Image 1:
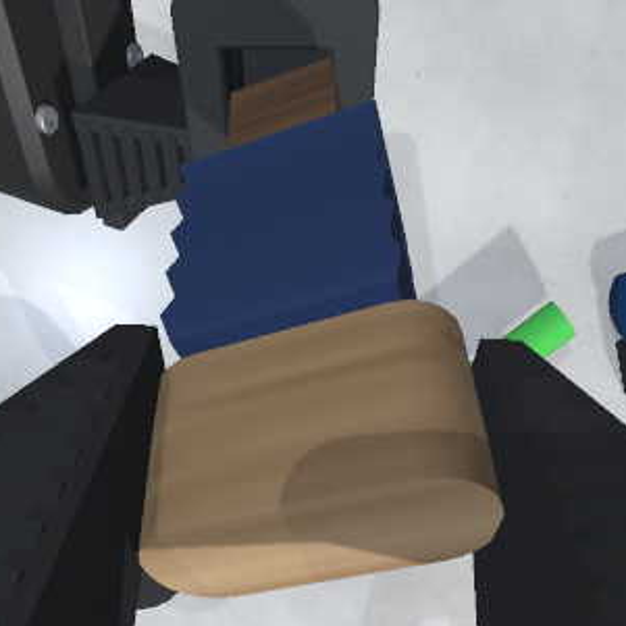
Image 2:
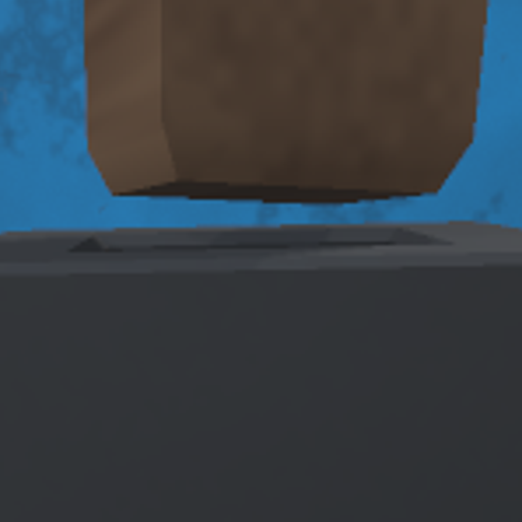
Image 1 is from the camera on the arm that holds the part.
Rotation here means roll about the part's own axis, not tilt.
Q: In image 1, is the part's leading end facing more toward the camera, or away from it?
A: away
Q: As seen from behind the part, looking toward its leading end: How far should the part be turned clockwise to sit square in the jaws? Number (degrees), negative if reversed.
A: 19
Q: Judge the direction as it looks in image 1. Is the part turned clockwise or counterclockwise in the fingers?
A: counterclockwise
